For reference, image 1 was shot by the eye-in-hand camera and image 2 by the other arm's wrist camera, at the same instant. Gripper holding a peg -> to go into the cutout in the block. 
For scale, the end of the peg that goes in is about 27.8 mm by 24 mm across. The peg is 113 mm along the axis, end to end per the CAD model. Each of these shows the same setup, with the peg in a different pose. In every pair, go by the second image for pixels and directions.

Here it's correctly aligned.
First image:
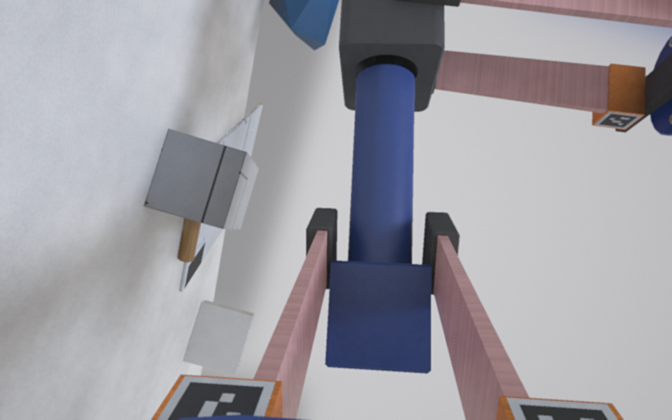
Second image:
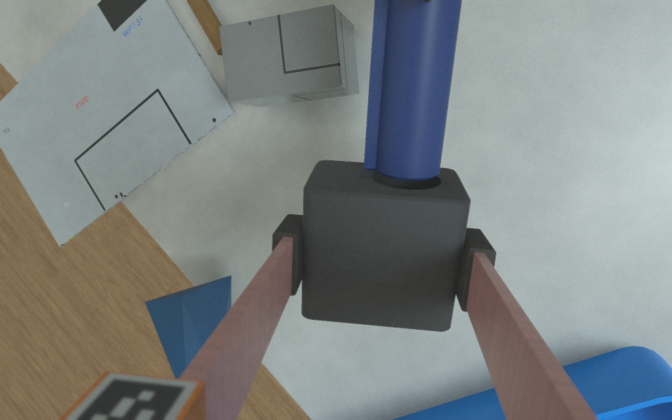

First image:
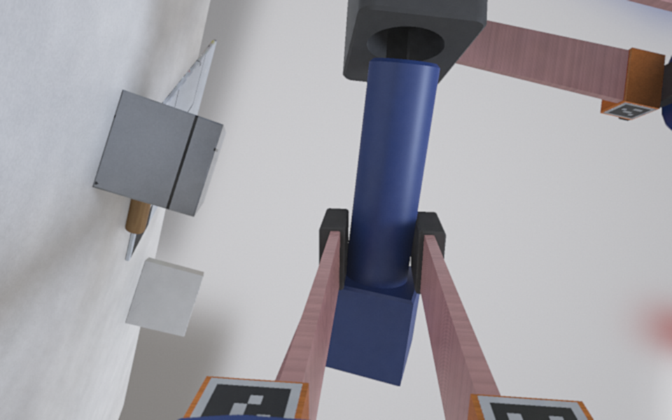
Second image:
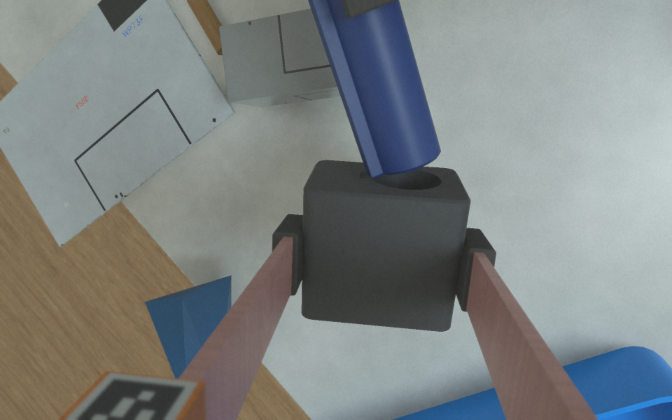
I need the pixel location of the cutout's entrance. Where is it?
(405, 178)

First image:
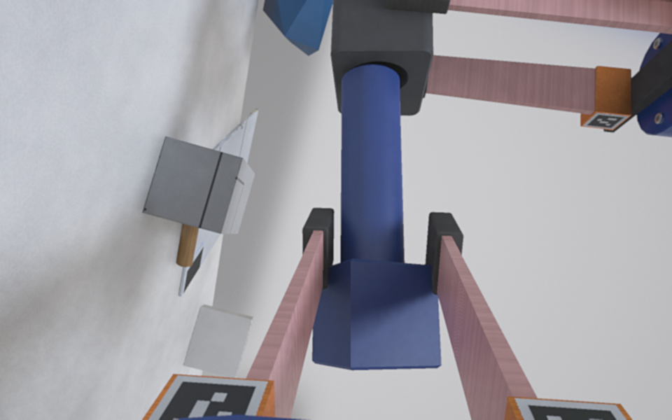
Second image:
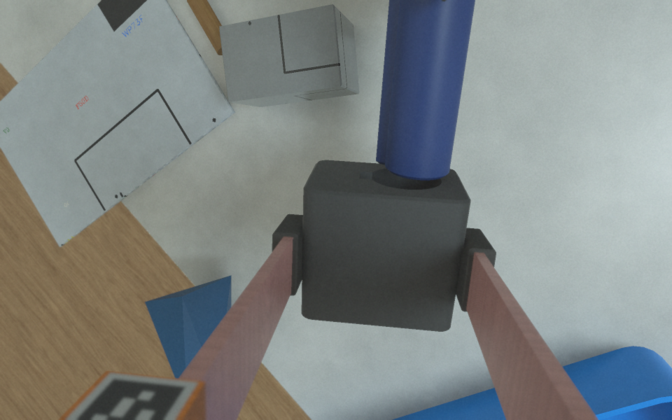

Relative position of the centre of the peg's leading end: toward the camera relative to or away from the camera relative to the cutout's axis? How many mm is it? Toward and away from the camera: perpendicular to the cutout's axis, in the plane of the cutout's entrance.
Away, 3.1 mm

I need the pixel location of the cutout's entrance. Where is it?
(405, 178)

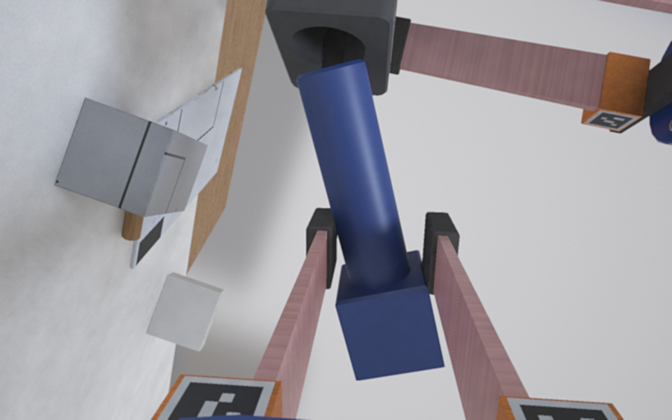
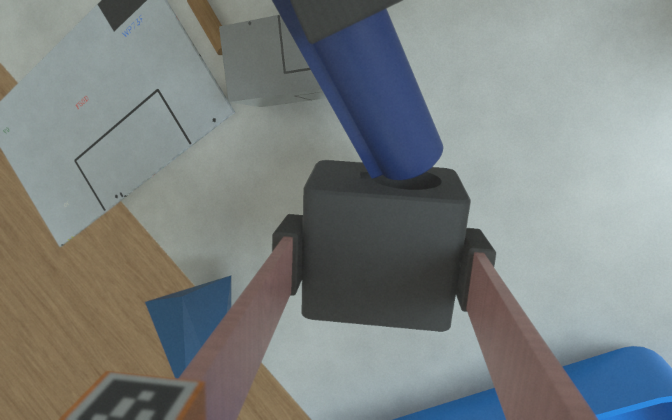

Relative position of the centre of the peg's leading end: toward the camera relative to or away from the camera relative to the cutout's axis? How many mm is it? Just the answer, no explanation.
Toward, 1.4 mm

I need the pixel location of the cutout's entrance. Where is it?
(405, 178)

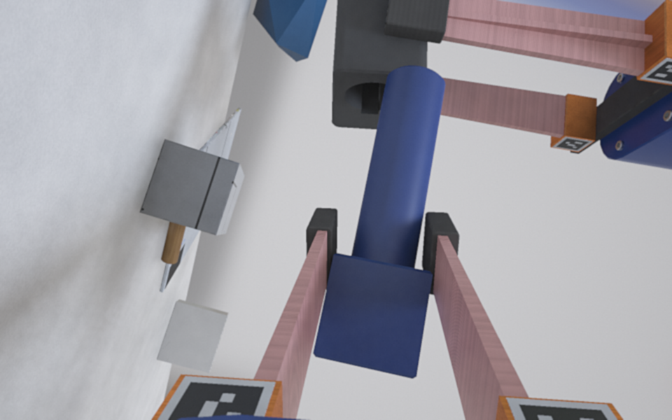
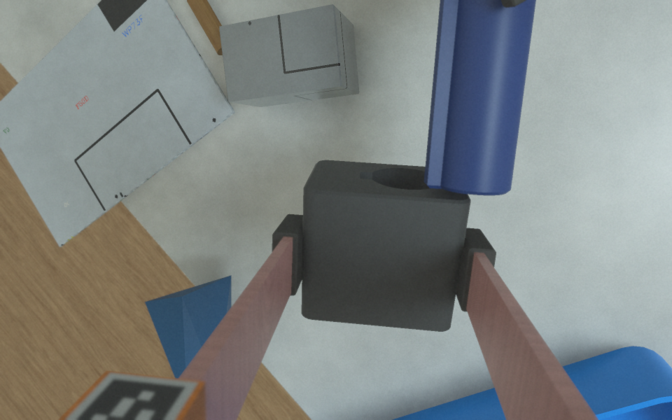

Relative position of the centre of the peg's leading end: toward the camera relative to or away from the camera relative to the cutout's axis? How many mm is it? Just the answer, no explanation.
Toward, 12.7 mm

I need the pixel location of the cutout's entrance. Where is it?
(405, 178)

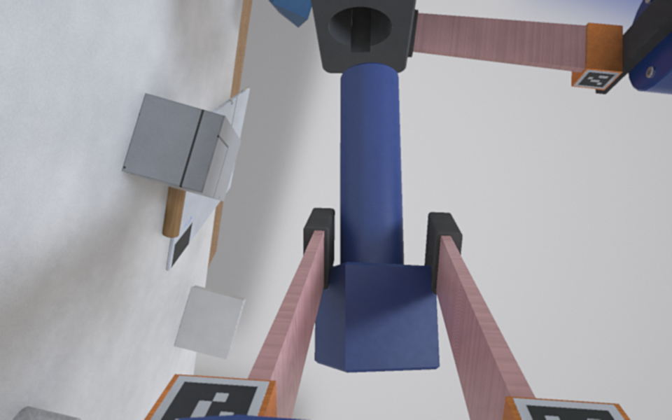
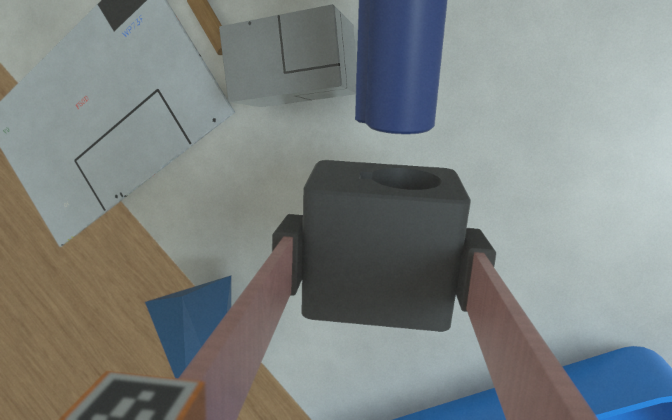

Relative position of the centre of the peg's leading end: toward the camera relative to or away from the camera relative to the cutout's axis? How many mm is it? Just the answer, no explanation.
Toward, 4.5 mm

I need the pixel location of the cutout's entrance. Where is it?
(405, 178)
